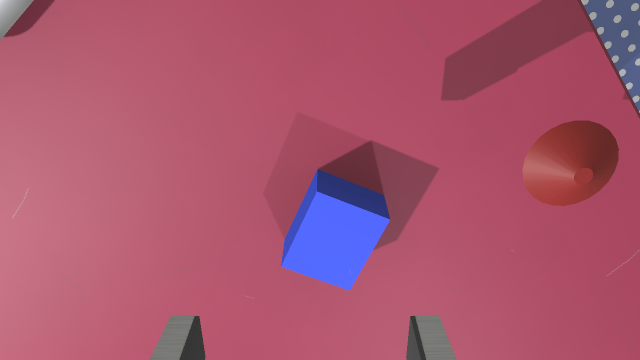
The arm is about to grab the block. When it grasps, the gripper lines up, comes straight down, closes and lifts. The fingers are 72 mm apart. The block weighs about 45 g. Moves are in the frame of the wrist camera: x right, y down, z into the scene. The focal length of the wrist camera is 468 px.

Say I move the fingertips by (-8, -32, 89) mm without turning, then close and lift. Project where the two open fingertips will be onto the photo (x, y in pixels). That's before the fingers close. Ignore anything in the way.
(229, 223) and (362, 222)

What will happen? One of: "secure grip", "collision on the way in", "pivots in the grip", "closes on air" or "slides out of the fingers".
collision on the way in
